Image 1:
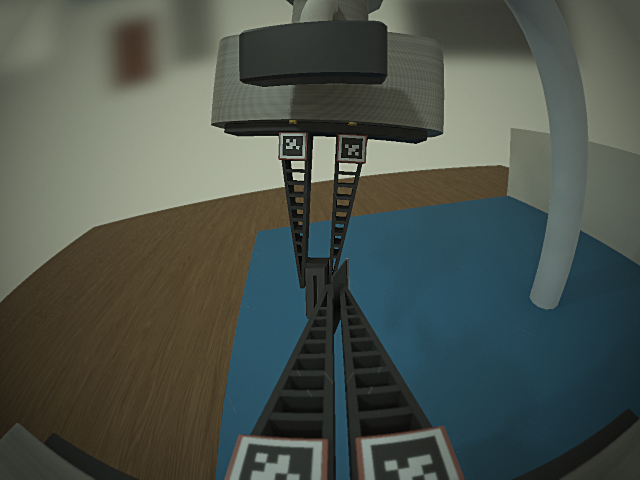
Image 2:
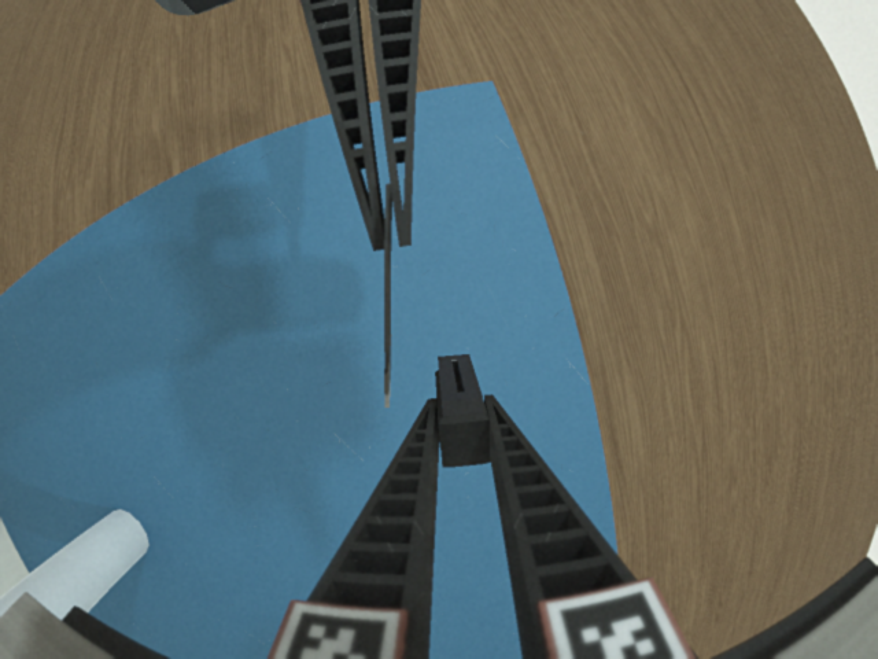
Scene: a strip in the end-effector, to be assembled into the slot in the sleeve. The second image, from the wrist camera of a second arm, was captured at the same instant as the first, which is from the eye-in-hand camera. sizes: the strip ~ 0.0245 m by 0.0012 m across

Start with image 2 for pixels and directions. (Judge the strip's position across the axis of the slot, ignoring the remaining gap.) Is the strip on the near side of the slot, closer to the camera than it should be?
Yes
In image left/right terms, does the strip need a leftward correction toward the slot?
No
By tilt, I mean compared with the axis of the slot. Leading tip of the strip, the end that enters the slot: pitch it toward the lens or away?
Toward the lens
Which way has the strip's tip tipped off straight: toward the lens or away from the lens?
Away from the lens, by 6°.
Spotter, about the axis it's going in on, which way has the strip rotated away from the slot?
Counterclockwise
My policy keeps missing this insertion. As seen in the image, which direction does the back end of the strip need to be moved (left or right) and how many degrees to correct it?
Left, 7 degrees
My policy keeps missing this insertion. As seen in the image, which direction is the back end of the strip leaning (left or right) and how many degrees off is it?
Right, 7 degrees
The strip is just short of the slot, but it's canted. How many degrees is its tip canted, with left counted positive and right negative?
+7°
